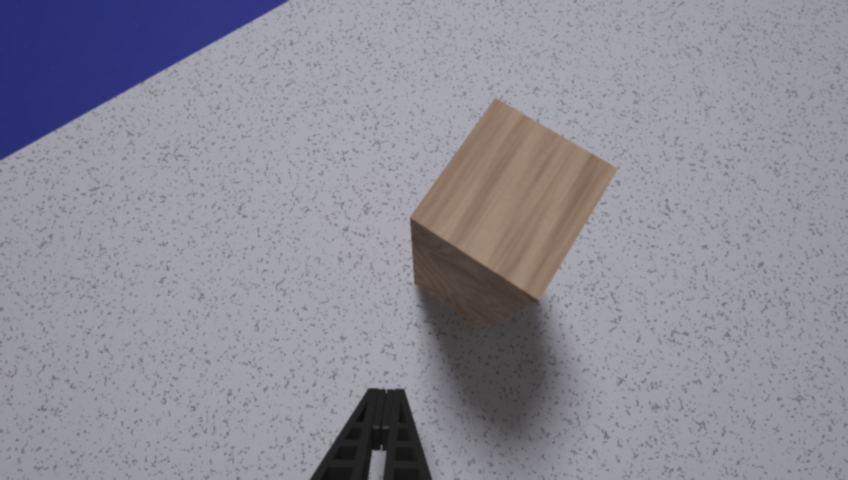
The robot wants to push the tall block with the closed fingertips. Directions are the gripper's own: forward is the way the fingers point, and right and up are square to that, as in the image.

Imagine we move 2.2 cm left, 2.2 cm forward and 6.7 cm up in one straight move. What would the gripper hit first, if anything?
Nothing

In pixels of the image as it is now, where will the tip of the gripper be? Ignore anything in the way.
[323, 172]

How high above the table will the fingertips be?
4.0 cm

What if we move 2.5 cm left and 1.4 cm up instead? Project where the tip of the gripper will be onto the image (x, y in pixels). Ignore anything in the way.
[302, 357]

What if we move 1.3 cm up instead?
[386, 361]

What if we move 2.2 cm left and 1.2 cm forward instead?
[325, 375]
